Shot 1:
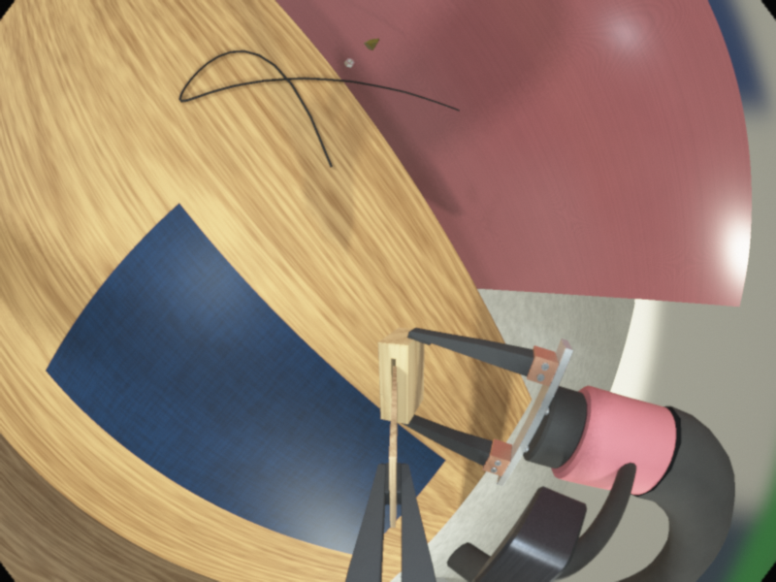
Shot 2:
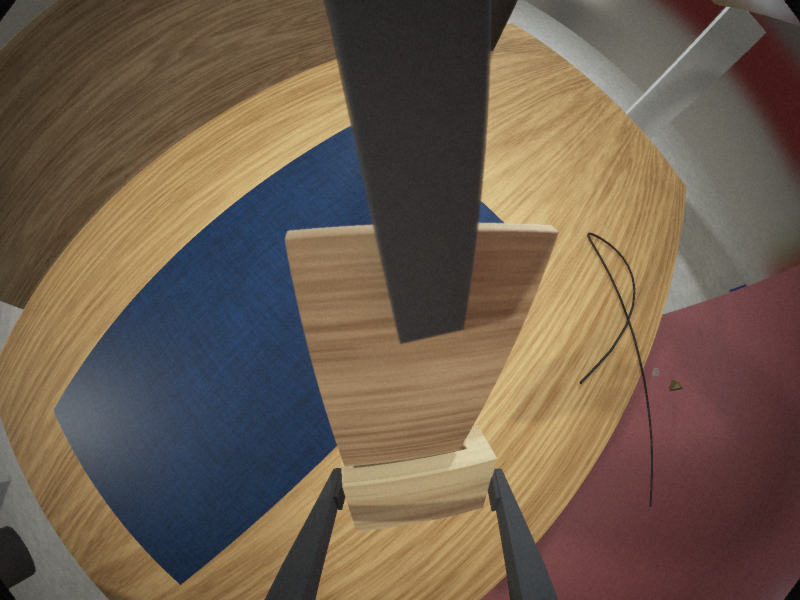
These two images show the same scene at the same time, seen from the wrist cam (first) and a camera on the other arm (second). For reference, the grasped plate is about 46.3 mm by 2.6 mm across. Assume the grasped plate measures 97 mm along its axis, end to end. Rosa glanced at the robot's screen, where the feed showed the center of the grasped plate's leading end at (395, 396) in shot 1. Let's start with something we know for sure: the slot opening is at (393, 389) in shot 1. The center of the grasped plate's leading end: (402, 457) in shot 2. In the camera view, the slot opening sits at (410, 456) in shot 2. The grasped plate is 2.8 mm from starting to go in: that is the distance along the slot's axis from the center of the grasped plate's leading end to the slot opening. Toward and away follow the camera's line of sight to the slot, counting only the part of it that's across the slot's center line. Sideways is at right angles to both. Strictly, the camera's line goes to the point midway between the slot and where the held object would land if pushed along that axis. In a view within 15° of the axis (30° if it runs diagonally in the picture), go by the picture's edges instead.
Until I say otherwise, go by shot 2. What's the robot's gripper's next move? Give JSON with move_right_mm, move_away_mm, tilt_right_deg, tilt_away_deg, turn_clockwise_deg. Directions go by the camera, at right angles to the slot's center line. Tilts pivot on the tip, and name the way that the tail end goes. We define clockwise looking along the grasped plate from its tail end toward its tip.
{"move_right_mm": 3.2, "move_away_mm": 2.9, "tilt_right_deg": -4, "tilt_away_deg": 20, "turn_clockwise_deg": 0}
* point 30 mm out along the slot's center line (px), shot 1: (376, 409)
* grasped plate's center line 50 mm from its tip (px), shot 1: (394, 436)
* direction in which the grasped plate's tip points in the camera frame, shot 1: [0.03, -0.13, 0.99]
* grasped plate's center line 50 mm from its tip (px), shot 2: (413, 392)
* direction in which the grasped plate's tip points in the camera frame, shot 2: [-0.05, 0.76, 0.65]
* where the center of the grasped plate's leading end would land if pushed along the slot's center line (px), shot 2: (402, 461)
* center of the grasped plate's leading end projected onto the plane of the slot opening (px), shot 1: (396, 394)
